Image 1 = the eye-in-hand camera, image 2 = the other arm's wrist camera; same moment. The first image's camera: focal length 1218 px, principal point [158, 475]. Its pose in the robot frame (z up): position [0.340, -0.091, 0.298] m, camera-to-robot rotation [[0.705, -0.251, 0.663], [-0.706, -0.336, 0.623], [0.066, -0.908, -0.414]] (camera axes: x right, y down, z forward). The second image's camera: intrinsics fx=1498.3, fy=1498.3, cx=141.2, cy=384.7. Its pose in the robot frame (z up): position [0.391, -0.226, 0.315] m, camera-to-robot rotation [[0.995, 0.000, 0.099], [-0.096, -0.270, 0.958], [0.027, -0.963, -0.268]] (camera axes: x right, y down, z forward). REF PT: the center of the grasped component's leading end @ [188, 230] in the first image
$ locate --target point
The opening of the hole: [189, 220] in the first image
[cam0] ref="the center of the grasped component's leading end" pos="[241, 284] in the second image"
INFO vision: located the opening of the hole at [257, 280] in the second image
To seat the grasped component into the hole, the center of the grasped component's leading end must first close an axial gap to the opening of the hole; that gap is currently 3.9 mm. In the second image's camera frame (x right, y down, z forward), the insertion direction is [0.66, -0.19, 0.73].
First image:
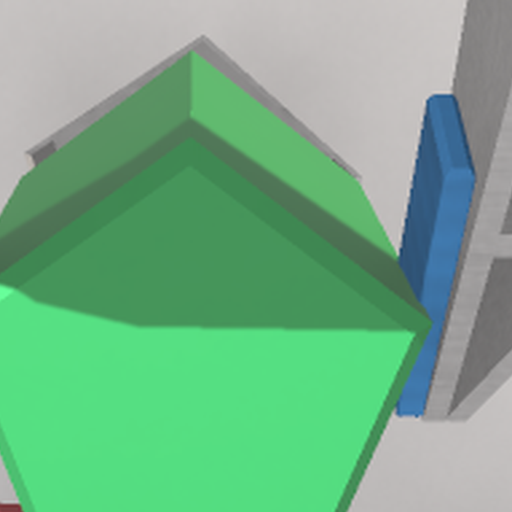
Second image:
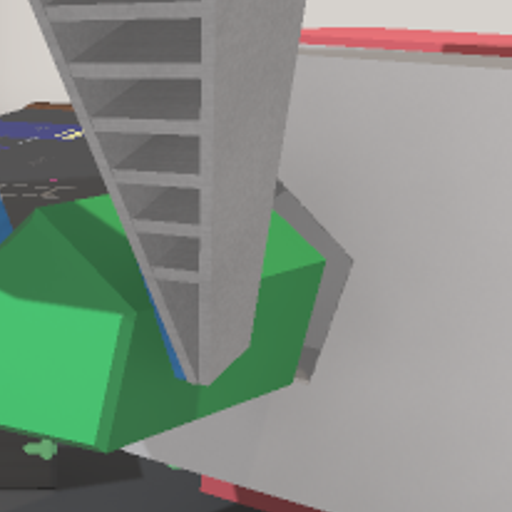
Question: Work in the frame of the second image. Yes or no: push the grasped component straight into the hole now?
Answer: No. Twist the grasped component 3.3° clockwise, as seen from its tail end. Then guide it straight in.
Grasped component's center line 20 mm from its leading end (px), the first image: [187, 293]
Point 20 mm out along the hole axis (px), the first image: [188, 272]
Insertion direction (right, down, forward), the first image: [0.03, -0.41, 0.91]
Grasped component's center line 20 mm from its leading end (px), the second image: [153, 308]
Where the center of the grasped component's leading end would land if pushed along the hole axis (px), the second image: [257, 280]
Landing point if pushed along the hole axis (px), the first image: [188, 221]
